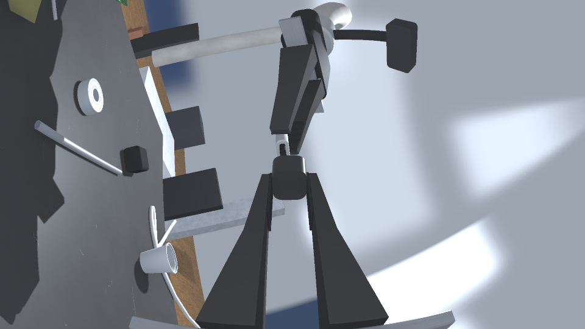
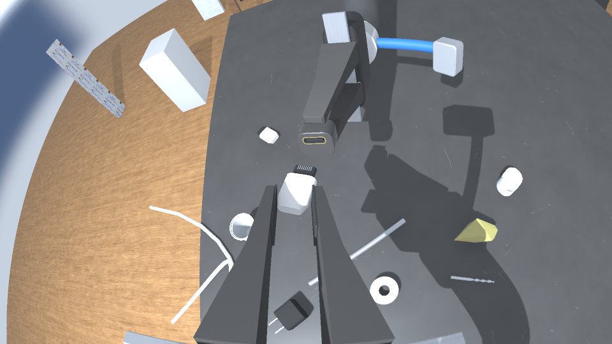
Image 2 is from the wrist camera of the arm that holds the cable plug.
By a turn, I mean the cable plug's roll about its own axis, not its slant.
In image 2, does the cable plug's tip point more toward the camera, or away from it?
Away
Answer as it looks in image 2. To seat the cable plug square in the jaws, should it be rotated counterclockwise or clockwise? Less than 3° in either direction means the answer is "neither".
Clockwise
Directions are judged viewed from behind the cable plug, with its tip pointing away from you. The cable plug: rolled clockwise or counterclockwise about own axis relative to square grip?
Counterclockwise
